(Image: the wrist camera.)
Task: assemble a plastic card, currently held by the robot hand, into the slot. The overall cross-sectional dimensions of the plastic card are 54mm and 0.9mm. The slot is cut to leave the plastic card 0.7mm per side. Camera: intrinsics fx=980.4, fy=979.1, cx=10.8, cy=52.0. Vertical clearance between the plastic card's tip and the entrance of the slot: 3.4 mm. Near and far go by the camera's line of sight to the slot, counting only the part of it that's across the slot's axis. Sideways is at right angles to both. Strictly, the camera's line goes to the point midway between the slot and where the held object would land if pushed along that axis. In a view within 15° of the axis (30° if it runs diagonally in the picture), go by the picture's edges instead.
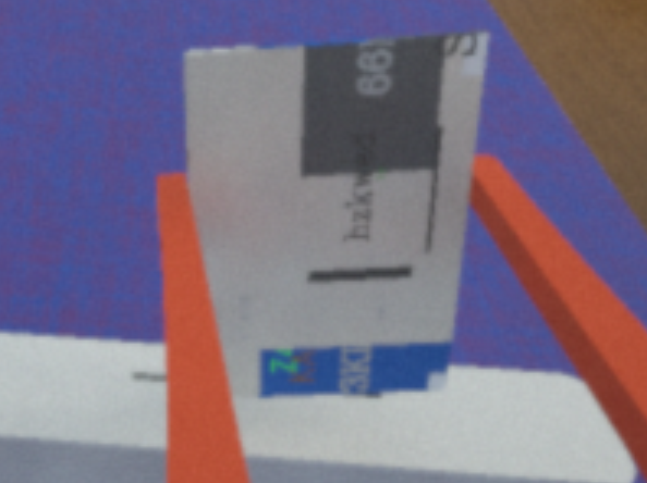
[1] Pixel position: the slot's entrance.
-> (256, 385)
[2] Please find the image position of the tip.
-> (318, 394)
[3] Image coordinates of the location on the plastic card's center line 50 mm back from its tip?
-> (326, 205)
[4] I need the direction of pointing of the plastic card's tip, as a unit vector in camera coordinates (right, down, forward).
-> [0.10, 0.90, 0.43]
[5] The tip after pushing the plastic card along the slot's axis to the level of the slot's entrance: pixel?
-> (315, 405)
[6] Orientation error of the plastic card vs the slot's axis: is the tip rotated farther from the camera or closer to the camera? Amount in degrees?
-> closer, 1°
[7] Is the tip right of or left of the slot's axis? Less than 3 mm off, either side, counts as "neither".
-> right
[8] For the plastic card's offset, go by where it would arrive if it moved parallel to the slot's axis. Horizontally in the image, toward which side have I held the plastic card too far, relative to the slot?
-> The right.
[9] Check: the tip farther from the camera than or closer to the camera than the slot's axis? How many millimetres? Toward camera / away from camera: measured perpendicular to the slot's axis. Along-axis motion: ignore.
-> closer, 0.5 mm
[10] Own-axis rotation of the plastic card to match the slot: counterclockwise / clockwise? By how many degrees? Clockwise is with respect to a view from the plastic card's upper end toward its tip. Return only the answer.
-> clockwise, 2°
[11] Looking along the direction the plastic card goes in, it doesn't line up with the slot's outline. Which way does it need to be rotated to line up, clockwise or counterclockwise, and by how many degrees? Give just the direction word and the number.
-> clockwise 2
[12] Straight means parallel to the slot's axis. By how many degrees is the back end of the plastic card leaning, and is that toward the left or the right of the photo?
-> 8°, toward the left.
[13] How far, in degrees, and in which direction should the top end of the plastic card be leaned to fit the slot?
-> 8° to the right
